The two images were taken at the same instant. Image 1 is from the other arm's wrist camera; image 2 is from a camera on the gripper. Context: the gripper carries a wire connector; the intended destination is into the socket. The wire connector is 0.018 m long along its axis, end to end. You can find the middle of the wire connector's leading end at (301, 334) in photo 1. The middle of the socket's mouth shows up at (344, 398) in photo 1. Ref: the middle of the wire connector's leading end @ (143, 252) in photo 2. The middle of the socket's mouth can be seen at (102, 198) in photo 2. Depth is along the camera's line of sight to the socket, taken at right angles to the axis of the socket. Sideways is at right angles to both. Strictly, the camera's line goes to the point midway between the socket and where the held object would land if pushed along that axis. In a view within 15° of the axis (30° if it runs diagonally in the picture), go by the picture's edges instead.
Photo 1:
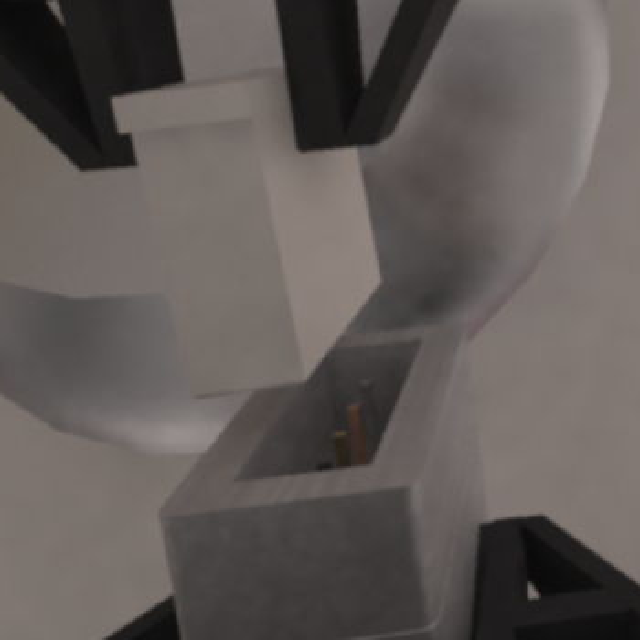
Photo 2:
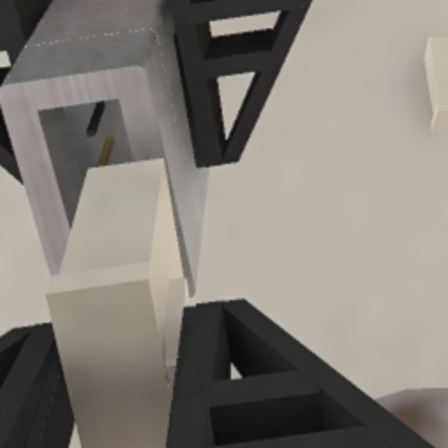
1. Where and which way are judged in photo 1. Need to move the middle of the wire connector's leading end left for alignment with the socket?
no

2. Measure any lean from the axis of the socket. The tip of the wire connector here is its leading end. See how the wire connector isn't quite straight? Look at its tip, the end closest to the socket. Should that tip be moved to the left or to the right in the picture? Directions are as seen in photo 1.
Left

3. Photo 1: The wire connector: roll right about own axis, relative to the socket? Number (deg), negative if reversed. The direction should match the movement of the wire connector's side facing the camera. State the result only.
-2.5

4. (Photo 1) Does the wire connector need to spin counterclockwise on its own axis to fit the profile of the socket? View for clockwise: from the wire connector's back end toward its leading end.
yes

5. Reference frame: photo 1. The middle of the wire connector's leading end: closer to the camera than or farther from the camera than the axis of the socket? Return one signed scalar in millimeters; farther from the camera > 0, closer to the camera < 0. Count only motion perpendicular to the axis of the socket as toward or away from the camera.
5.3

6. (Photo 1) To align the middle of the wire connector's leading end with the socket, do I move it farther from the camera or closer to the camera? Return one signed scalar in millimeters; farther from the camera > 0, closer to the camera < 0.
-5.3

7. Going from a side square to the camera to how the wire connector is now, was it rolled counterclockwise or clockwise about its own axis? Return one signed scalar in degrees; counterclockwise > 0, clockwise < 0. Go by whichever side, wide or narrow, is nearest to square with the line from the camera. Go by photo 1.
-20.2
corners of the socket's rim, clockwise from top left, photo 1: (324, 350), (423, 338), (371, 465), (232, 482)
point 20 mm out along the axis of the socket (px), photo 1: (300, 96)
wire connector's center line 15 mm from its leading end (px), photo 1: (258, 122)
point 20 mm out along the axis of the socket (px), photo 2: (55, 353)
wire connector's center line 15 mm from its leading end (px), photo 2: (126, 370)
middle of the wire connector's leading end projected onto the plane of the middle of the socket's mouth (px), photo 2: (147, 231)
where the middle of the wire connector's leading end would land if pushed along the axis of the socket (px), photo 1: (308, 378)
